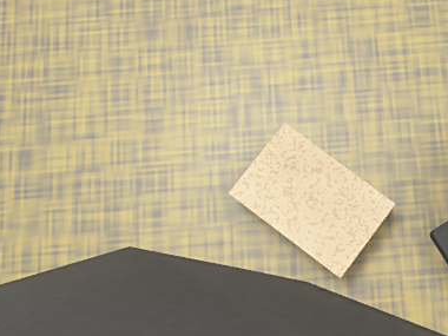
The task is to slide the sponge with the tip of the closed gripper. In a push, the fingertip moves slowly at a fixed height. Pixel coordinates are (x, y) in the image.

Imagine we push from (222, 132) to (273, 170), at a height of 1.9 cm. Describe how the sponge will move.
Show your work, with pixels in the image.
In the image, it goes mostly right.
The center of mass is at (313, 201).
The push's line passes through the center of mass.
Pushing right, through the center of mass, slides it with almost no turn.
Answer: It slides along with almost no turn.
